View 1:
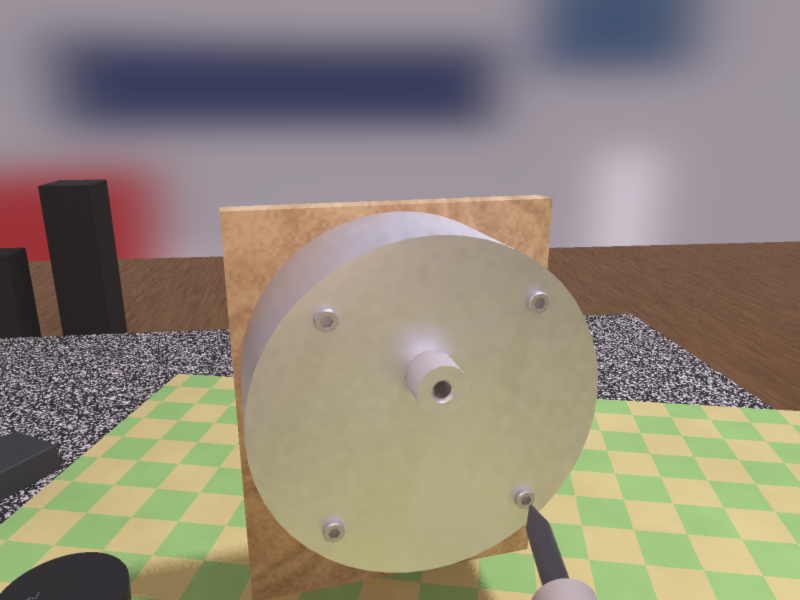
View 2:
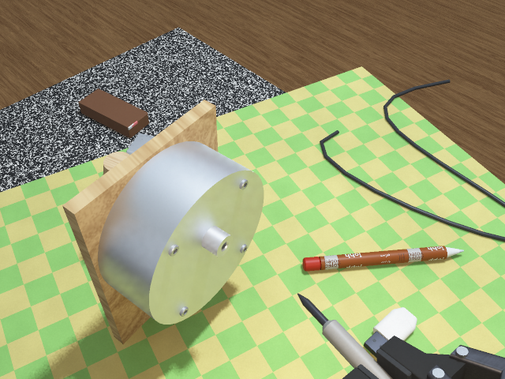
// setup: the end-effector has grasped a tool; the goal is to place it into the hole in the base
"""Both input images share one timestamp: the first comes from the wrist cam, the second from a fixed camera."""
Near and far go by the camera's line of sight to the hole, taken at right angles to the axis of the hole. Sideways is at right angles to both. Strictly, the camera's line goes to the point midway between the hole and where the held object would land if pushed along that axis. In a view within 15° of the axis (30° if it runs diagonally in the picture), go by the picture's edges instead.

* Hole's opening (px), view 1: (443,391)
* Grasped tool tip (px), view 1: (530,505)
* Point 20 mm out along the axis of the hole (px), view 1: (475,432)
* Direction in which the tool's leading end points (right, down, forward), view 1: [0.00, -0.29, 0.96]
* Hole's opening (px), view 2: (224,246)
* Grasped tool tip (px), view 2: (297,293)
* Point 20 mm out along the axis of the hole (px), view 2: (256,266)
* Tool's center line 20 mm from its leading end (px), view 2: (326,324)
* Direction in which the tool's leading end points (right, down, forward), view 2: [-0.61, -0.59, 0.53]
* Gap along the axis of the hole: 44.6 mm
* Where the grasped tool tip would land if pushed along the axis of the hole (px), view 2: (225,246)
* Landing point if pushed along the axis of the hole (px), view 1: (443,393)
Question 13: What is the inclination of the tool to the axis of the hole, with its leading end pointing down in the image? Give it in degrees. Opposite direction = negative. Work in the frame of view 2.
-13.2
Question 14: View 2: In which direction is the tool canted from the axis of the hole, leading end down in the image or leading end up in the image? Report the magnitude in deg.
13.2 degrees up
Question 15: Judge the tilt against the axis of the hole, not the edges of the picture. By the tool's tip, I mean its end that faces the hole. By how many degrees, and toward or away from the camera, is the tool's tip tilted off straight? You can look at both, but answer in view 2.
7.4 degrees, away from the camera.
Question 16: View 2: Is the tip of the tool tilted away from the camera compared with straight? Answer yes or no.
yes
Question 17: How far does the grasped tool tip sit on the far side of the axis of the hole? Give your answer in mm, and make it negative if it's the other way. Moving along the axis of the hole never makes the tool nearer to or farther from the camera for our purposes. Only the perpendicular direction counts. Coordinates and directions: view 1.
0.5
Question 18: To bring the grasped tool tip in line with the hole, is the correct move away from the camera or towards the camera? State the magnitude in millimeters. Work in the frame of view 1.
0.5 mm towards
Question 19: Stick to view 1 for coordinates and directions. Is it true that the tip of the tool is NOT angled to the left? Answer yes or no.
yes
